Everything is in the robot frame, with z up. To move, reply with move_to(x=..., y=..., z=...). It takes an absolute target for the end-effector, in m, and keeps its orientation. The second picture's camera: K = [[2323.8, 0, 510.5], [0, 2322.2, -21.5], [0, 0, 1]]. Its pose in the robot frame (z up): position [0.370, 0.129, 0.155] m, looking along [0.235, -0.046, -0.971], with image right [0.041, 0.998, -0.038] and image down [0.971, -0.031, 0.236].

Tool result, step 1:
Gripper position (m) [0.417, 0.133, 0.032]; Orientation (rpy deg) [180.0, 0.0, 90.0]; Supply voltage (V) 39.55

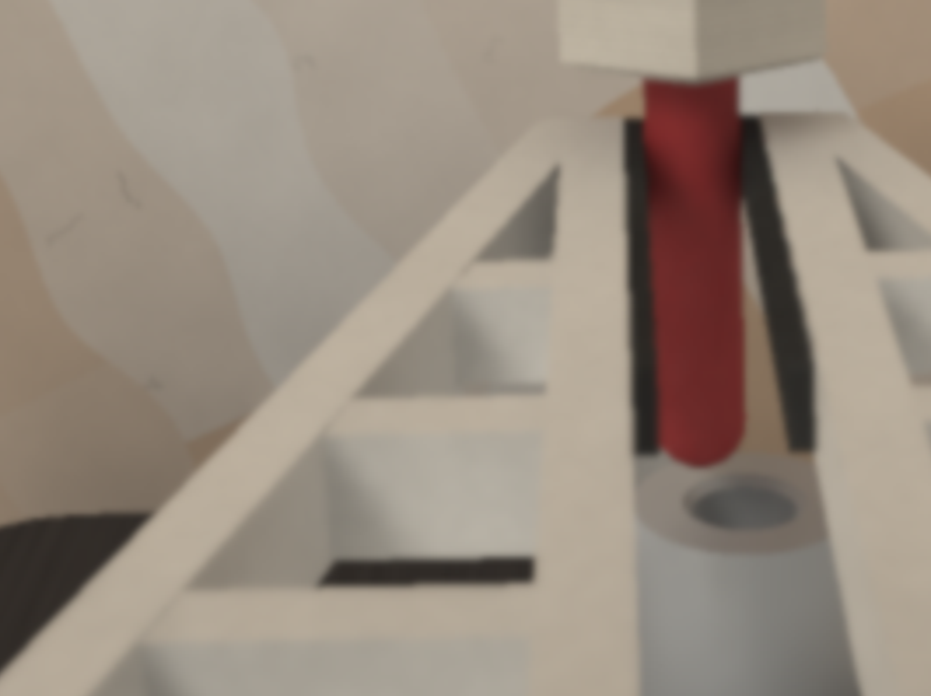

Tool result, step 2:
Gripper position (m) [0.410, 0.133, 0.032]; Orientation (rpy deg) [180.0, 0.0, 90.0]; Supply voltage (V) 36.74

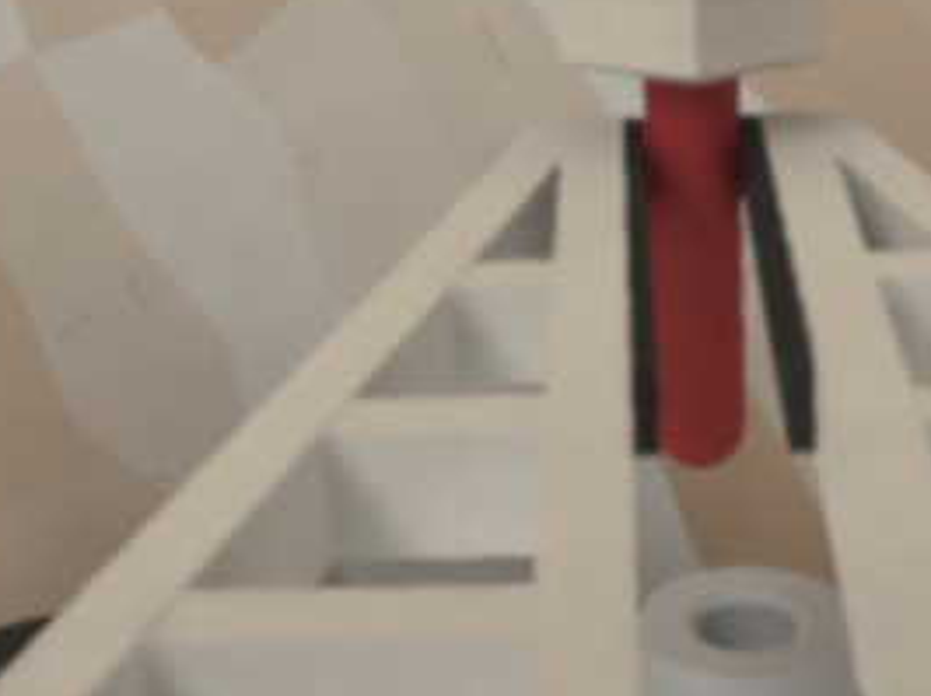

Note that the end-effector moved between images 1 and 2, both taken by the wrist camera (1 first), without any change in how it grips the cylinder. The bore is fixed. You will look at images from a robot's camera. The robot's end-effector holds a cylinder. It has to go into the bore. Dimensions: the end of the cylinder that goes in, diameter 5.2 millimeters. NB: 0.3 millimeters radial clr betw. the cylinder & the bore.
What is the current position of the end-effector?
[0.410, 0.133, 0.032]
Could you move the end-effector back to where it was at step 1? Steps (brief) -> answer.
Now at [0.410, 0.133, 0.032]
Move by [0.007, 0.000, 0.000]
x: 0.410 + 0.007 = 0.417
y: 0.133 + 0.000 = 0.133
z: 0.032 + 0.000 = 0.032
Final answer: move_to(x=0.417, y=0.133, z=0.032)
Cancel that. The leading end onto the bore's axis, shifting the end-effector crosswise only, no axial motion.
move_to(x=0.410, y=0.135, z=0.032)
